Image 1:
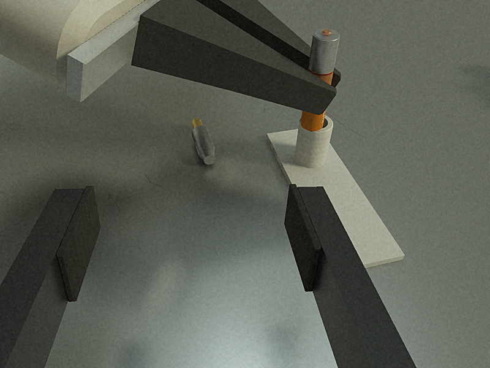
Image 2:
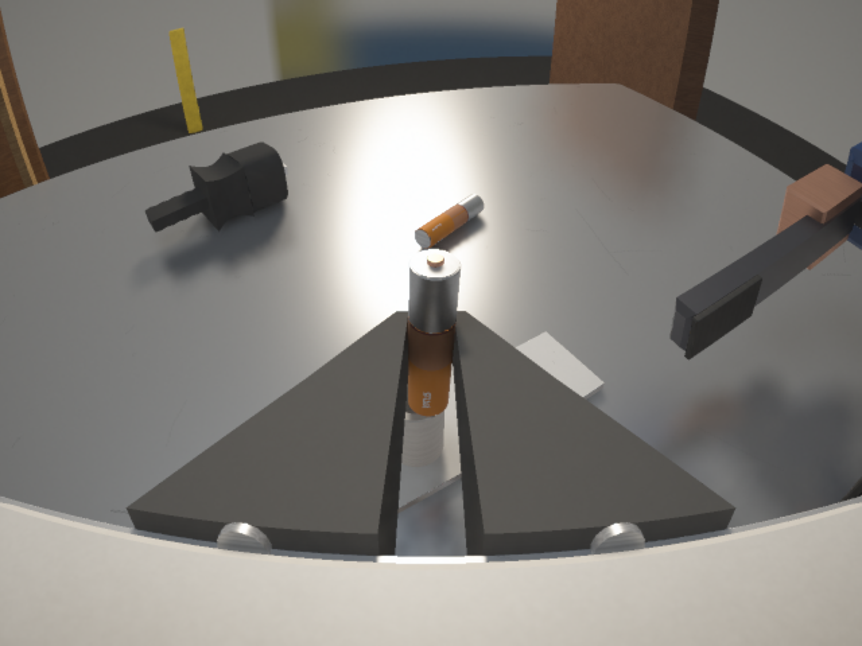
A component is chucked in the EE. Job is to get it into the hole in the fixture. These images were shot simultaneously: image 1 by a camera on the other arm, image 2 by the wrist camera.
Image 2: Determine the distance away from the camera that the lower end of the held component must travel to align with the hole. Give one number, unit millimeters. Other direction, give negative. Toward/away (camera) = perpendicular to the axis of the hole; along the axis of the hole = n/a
1.7

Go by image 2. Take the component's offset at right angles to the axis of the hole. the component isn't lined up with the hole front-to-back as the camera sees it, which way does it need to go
back, away from the camera

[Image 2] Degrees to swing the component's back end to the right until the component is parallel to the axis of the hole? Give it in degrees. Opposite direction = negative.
-2

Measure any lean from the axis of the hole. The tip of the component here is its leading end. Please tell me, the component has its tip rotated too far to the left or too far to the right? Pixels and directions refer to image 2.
Too far to the left.
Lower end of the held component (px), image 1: (311, 124)
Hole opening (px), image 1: (316, 121)
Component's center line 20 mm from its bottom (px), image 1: (317, 87)
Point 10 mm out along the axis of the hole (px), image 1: (319, 103)
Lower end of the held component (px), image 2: (428, 401)
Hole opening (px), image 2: (414, 397)
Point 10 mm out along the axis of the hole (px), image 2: (413, 371)
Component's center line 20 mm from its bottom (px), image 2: (430, 347)
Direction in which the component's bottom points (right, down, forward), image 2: [-0.03, 0.73, 0.68]
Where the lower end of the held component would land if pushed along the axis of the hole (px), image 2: (428, 401)
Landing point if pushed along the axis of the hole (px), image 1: (311, 125)

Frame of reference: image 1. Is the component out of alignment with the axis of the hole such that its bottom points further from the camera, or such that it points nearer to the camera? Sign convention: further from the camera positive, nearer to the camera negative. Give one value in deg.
2
